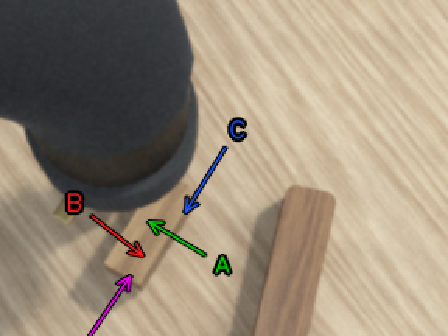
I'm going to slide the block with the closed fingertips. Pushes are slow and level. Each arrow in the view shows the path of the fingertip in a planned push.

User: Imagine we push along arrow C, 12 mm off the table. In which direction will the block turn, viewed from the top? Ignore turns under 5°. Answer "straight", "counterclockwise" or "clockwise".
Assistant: clockwise
